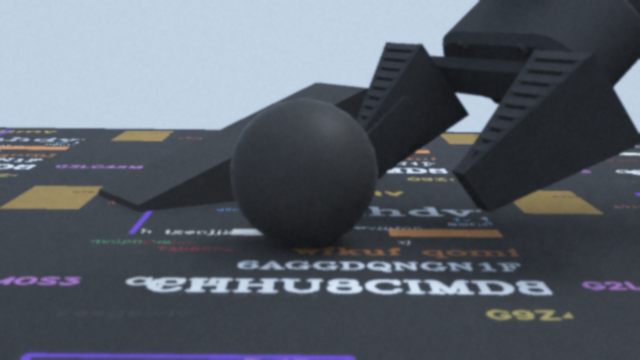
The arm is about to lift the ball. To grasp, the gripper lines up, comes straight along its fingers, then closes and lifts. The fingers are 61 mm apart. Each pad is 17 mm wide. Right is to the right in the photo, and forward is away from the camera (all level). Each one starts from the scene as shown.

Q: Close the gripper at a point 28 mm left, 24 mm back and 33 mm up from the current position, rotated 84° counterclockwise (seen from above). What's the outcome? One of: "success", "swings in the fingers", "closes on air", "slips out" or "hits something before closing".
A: closes on air

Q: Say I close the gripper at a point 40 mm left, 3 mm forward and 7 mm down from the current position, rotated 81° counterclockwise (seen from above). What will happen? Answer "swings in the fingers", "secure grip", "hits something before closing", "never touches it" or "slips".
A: secure grip

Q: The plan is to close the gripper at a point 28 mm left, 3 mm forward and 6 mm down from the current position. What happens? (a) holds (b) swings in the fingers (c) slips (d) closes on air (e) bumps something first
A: a

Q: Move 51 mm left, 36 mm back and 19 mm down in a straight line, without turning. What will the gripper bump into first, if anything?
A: The ball
